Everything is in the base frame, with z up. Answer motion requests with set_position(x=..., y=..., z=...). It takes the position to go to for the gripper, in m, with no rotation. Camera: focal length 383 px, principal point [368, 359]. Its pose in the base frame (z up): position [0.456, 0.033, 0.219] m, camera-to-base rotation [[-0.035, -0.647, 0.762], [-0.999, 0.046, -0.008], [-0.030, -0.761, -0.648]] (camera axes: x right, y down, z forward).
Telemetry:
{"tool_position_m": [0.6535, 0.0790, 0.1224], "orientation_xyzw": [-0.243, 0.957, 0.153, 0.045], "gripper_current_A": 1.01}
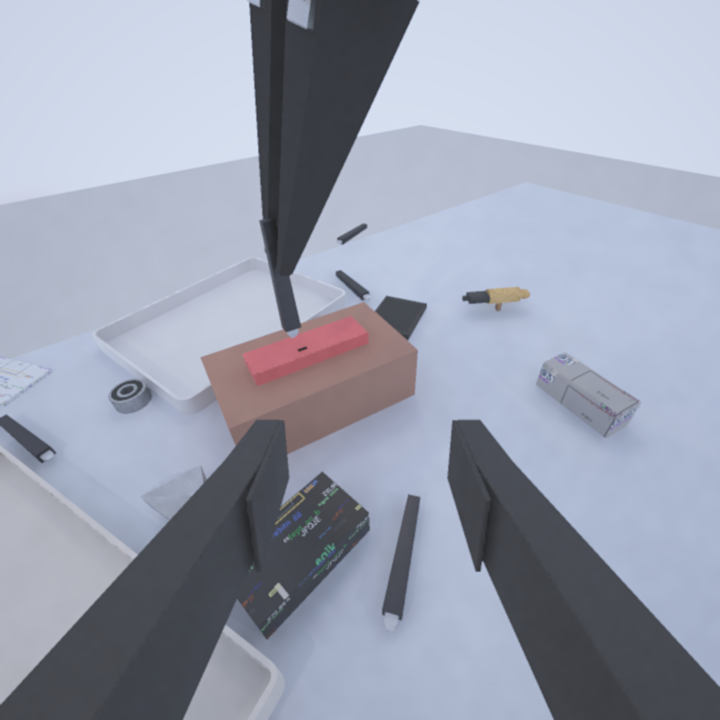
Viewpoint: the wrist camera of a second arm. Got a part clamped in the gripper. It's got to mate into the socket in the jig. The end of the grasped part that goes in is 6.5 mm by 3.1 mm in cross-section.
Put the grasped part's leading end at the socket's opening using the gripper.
set_position(x=0.6696, y=0.0783, z=0.0998)
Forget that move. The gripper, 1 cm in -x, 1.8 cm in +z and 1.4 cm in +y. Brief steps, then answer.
Now at [0.6535, 0.0790, 0.1224]
Move by [-0.0100, 0.0140, 0.0180]
x: 0.6535 - 0.0100 = 0.6435
y: 0.0790 + 0.0140 = 0.0930
z: 0.1224 + 0.0180 = 0.1404
=> set_position(x=0.6435, y=0.0930, z=0.1404)
